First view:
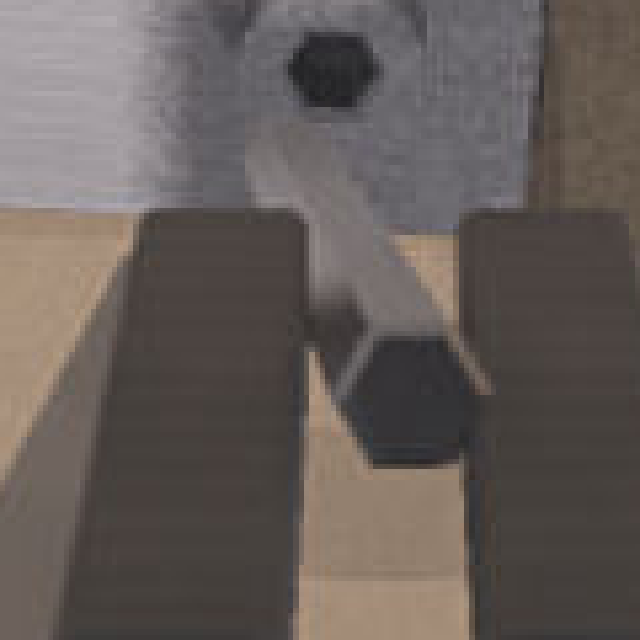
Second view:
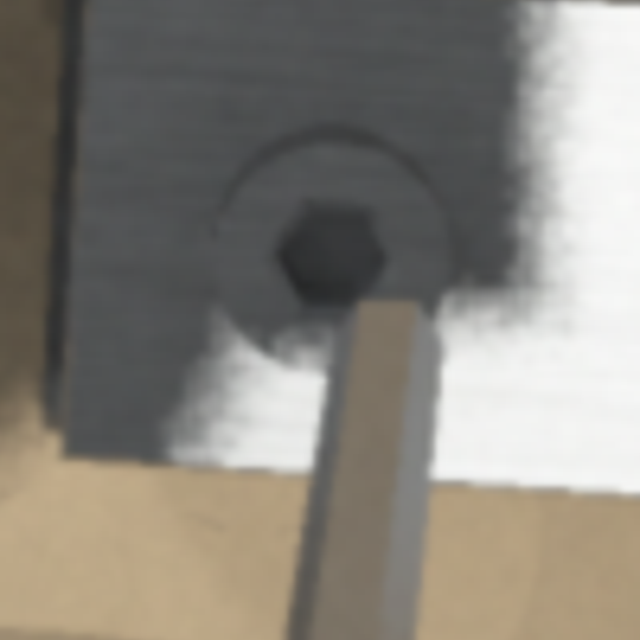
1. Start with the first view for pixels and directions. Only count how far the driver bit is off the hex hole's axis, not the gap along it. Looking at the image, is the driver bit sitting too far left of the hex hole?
Yes
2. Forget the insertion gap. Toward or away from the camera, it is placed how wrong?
Too much toward the camera
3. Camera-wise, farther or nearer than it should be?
Nearer
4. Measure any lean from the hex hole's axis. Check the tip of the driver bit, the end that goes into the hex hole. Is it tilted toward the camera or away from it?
Away from it
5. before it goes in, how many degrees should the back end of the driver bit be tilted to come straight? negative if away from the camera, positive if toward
-20°
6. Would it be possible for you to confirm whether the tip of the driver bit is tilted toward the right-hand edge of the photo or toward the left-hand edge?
It is tilted toward the left-hand edge.
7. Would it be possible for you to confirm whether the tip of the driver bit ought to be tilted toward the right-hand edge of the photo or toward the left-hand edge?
It ought to be tilted toward the right-hand edge.
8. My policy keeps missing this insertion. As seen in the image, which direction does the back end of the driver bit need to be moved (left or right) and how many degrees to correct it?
Left, 5 degrees
